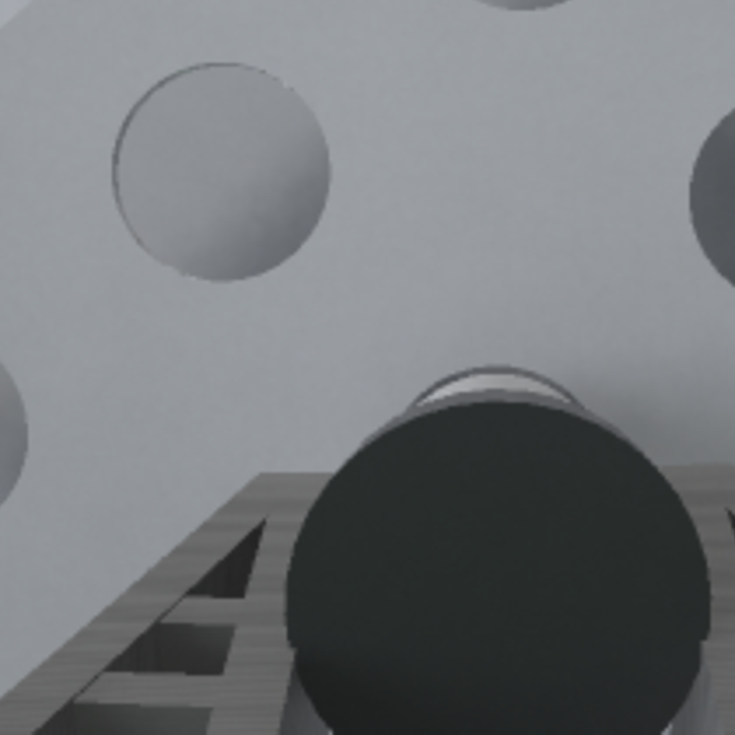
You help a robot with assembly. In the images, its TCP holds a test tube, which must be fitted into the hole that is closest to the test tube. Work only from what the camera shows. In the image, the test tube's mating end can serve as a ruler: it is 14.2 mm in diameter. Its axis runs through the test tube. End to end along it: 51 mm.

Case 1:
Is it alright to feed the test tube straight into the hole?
Yes. It's lined up and straight, so slide it straight in.
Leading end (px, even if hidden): (495, 479)
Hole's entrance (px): (495, 476)
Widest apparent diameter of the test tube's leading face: 195 px
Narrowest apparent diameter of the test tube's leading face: 188 px
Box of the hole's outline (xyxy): [383, 366, 608, 584]
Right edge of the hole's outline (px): (608, 474)
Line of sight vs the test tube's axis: 6 degrees
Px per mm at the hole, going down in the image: 14.7
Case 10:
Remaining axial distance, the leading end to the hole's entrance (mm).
Hard to tell from nearly end-on: about 0 to 9 mm. A side view would settle it.
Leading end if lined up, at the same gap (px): (495, 479)
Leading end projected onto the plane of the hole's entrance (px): (495, 475)
